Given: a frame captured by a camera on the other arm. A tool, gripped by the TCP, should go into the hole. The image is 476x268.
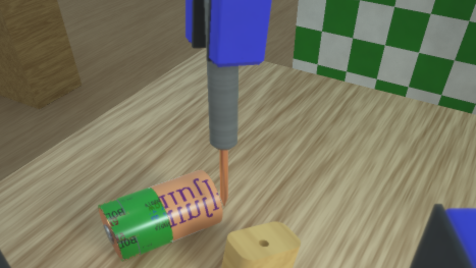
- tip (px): (224, 205)
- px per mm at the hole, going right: 2.0
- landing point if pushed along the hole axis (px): (224, 207)
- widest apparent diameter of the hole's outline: 11 px
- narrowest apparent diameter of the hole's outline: 7 px
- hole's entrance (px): (263, 243)
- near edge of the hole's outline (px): (263, 246)
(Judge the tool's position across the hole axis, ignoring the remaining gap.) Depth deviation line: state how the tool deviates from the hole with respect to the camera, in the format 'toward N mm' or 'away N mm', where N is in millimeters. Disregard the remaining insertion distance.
away 22 mm
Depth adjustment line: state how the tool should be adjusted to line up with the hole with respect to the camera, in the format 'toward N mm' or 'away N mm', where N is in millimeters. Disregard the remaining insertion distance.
toward 22 mm
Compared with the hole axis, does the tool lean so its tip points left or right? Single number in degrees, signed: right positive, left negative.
7.9
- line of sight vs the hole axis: 51.6°
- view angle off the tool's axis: 51.9°
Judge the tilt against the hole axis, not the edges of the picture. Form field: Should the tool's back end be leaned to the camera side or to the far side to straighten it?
The back end should be leaned 4.4° to the far side.
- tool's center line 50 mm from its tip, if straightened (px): (240, 113)
